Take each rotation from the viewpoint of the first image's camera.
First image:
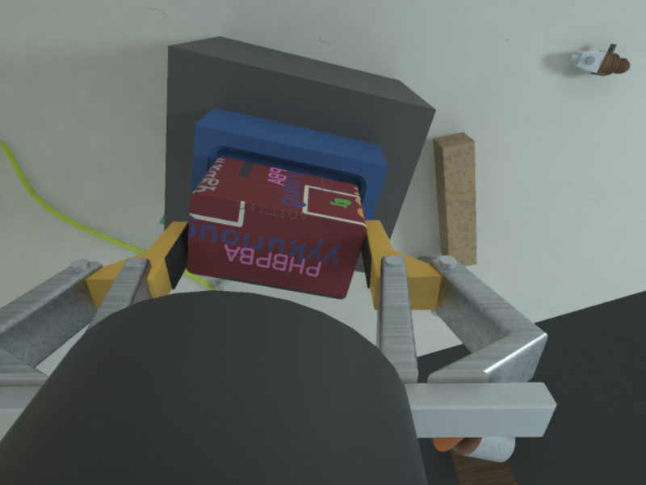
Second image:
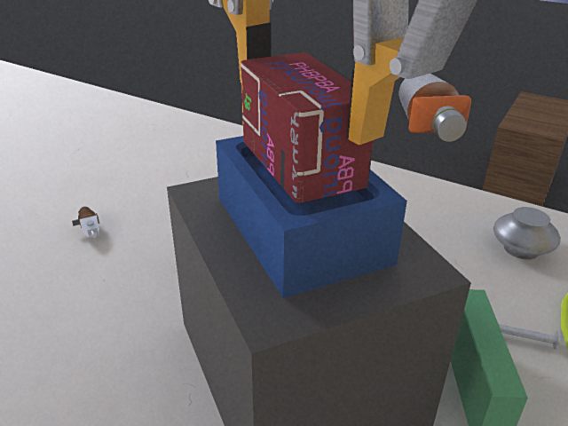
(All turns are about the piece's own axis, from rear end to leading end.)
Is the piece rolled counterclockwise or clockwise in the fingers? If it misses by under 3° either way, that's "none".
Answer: clockwise
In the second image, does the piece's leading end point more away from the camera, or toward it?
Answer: away
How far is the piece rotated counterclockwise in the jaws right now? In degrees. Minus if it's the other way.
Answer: -13
